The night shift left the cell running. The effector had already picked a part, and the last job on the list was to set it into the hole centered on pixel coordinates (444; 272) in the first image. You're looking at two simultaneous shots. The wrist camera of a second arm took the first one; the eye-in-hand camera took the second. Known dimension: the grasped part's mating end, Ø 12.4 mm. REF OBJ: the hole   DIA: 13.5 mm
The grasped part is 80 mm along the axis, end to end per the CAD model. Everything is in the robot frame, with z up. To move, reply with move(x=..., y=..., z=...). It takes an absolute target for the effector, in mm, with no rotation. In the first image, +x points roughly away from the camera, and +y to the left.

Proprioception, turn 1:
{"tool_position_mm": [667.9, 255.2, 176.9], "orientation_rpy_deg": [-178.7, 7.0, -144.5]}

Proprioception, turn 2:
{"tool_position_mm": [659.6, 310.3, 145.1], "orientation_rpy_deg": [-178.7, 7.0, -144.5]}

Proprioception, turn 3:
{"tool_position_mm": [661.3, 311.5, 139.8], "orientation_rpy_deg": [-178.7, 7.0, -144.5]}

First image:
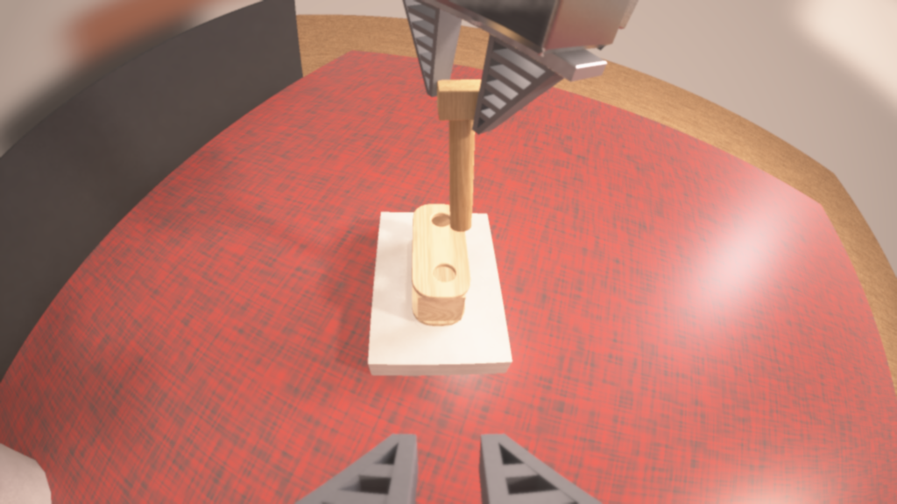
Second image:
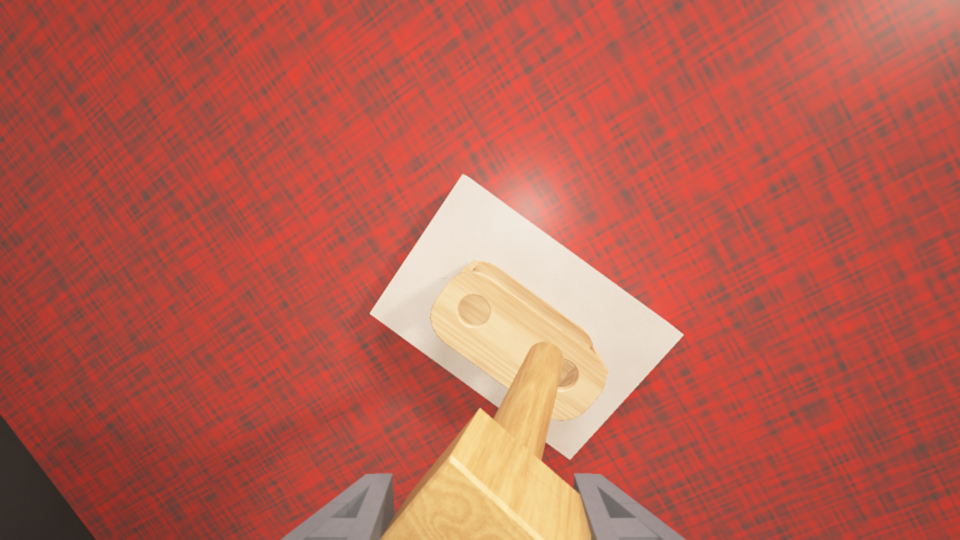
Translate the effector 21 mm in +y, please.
move(x=661.3, y=332.5, z=139.8)

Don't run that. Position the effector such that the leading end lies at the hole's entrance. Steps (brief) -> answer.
Now at [661.3, 311.5, 139.8]
Move by [-15.9, 8.6, -22.9]
x: 661.3 - 15.9 = 645.4
y: 311.5 + 8.6 = 320.1
z: 139.8 - 22.9 = 116.9
So: move(x=645.4, y=320.1, z=116.9)

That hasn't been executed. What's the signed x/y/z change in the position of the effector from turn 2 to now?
[1.7, 1.2, -5.3]

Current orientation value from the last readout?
[-178.7, 7.0, -144.5]
